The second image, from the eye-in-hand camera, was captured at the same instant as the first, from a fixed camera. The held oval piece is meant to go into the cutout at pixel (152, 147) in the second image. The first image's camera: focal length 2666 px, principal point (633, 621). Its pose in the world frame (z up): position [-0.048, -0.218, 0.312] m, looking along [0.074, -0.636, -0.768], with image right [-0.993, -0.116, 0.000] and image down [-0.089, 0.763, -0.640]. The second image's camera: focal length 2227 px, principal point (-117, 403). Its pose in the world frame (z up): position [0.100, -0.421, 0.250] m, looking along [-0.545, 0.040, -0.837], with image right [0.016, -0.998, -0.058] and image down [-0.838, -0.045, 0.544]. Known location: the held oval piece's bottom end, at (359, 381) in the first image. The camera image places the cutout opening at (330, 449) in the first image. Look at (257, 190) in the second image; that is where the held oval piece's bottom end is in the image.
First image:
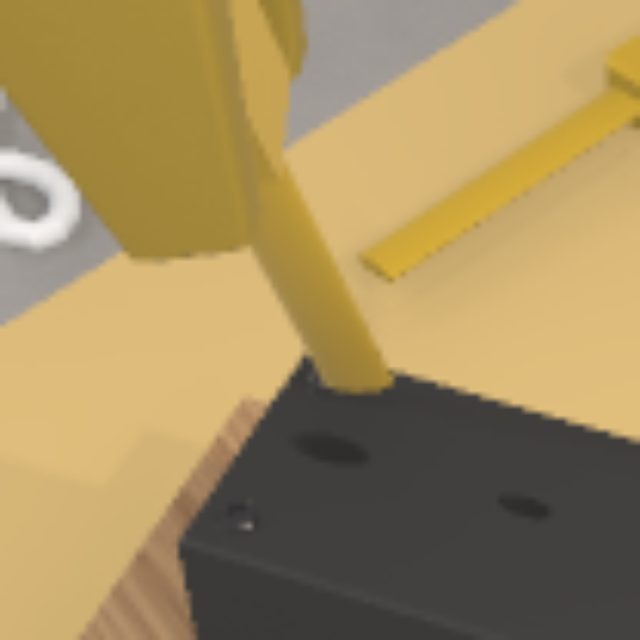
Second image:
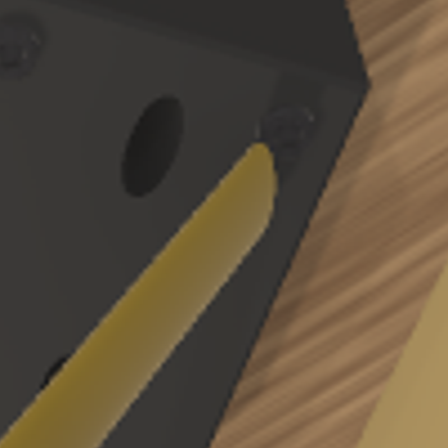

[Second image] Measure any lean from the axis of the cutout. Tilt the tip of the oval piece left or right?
Left
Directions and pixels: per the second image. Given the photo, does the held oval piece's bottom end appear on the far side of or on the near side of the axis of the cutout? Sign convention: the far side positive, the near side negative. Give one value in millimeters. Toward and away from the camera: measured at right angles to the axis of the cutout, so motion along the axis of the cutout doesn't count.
+4.0
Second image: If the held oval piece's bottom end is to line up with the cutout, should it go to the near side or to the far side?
near side
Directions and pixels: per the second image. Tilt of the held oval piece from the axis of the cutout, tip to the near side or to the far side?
far side
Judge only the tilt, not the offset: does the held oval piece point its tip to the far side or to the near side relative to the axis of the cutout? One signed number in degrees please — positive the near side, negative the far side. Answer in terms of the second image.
-9
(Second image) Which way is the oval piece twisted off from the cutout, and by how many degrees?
Counterclockwise, 18°
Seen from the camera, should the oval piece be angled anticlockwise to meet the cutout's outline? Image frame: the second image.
No
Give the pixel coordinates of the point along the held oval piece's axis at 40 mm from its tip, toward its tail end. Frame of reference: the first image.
(279, 230)
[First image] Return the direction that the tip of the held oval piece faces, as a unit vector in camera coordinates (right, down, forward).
[0.12, 0.32, 0.94]
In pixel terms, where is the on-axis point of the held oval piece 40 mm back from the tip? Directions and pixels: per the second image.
(97, 386)
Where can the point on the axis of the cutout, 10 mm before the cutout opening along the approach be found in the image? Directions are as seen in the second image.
(157, 201)
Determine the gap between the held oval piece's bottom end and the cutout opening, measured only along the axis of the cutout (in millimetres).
3.0 mm
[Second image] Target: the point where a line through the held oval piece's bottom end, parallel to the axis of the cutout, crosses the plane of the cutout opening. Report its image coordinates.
(254, 173)
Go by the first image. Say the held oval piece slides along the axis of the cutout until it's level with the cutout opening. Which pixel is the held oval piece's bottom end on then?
(361, 398)
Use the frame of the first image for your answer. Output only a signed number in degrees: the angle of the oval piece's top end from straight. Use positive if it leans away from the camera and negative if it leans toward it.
-20
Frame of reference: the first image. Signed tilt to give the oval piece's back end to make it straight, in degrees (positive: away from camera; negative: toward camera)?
+20°
